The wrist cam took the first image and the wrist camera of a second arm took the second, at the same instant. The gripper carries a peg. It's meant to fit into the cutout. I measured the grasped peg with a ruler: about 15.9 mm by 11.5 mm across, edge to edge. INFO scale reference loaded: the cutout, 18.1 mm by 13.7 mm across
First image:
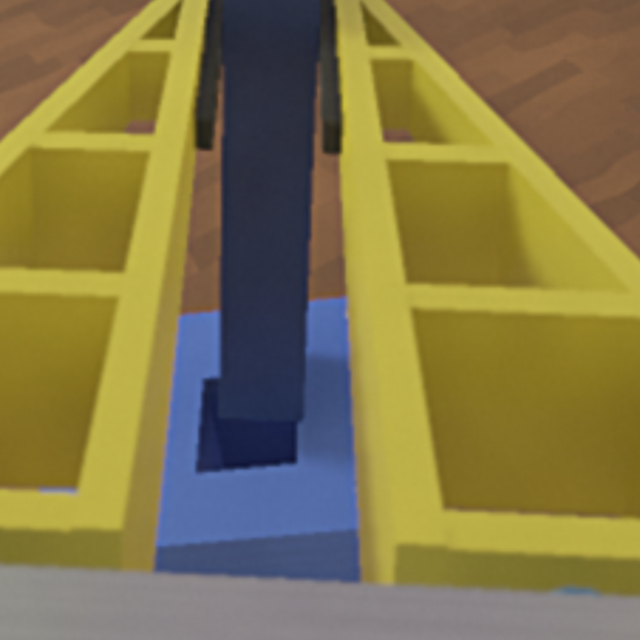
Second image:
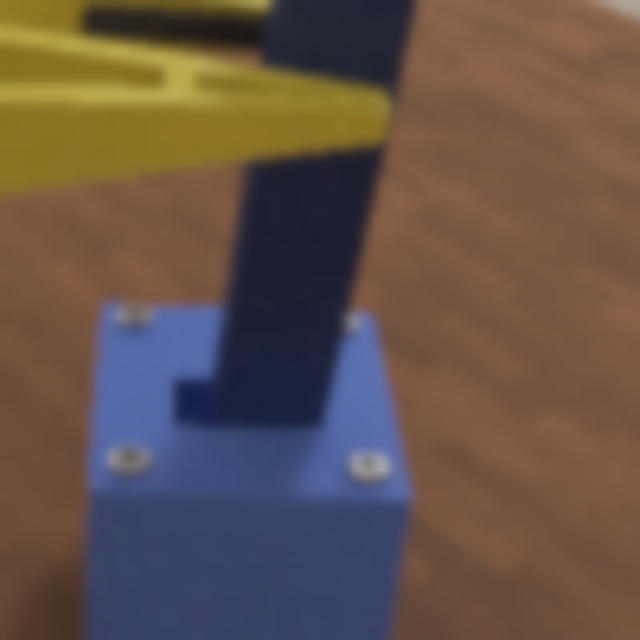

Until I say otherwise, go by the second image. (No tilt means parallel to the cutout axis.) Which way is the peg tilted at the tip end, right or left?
Left
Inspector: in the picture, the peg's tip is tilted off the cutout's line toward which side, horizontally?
Left
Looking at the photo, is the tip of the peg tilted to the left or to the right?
To the left.
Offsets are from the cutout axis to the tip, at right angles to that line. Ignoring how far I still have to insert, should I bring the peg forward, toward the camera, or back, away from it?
I should bring it back.
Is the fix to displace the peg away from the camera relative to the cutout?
Yes
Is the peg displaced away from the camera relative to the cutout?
No
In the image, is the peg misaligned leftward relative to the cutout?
No
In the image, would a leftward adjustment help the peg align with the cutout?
Yes
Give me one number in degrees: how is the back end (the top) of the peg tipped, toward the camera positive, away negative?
+10.4°
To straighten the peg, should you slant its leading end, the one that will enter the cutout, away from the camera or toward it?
toward
